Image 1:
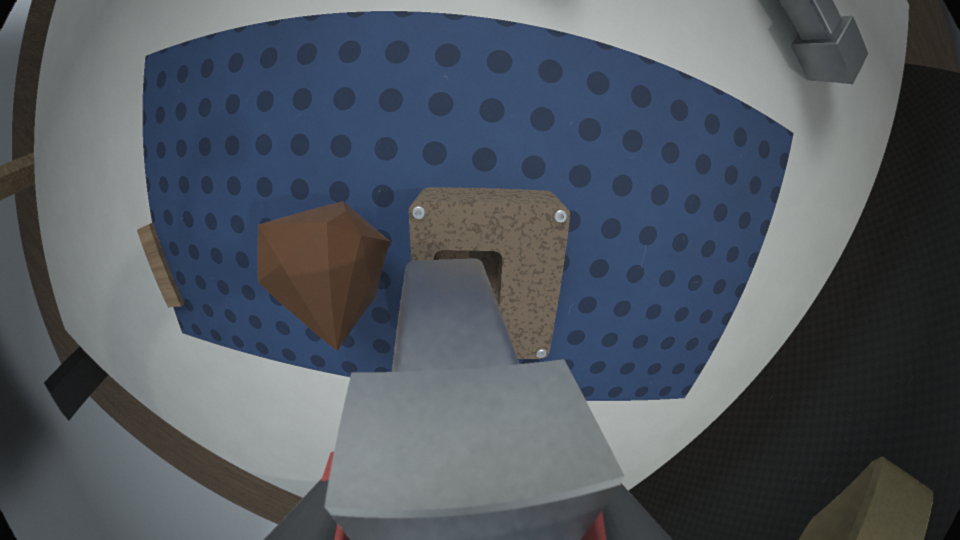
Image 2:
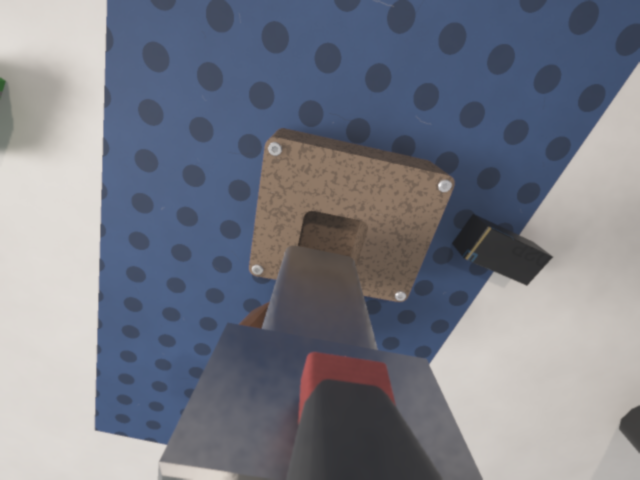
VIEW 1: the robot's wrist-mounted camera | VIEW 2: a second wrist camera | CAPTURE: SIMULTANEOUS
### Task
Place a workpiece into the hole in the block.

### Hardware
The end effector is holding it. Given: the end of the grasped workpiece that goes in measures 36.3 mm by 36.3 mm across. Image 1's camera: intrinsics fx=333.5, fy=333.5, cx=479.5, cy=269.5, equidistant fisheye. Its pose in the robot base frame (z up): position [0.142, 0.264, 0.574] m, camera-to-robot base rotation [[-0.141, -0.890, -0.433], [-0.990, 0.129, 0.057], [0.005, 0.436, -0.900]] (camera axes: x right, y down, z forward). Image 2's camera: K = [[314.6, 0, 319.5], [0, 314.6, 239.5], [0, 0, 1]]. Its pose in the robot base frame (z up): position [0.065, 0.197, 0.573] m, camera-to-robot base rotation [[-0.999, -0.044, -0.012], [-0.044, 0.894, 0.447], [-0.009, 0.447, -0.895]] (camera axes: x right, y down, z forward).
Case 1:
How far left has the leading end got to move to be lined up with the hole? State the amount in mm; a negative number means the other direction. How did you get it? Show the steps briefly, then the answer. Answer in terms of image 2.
Leading end at (314, 281), hole at (330, 244)
Gap along the axis ≈ 25.4 mm
Pushed straight in, it lands at (315, 257)
Its miss has a component of 14.8 px left
Scale that way ≈ 1.69 px/mm
Offset = 14.8 / 1.69 = 8.8 mm
Answer: -8.8

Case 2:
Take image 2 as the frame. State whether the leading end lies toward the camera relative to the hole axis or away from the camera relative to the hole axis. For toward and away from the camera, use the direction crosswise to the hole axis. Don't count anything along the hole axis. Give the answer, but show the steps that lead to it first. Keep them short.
Image 2: leading end at (314, 281), hole at (330, 244)
Image 1: leading end at (444, 293), hole at (467, 281)
Let g be the gap along the axis, d the offset away from image 2's camera, and s the offset to the right in image 2
s ≈ -8.8 mm
In image 2 it looks 19.0 mm out along the axis: 0.46 g + 0.89 d + 0.05 s = 19.0
In image 1 it looks -10.7 mm across the axis (right is positive): -0.97 d + 0.25 s = -10.7
Solving: g = 25.3 mm, d = 8.8 mm
Answer: away

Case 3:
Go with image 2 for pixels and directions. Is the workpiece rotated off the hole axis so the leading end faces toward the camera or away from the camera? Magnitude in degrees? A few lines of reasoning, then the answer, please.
Leading end at (314, 281)
50 mm back along its center line: (312, 341)
If it were straight, that would be at (311, 355)
The difference has a component of 13.3 px toward the camera
At about 1.95 px/mm, that's 13.3 / 1.95 = 6.8 mm
Its rear end leans asin(6.8 / 50) = 8° that way, so its leading end points away from the camera
Answer: away, 8 degrees
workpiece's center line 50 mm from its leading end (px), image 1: (452, 360)
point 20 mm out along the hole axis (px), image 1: (466, 300)
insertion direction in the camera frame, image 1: [-0.01, -0.44, 0.90]
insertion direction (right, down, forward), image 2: [0.01, -0.45, 0.89]
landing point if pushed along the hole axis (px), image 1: (449, 270)
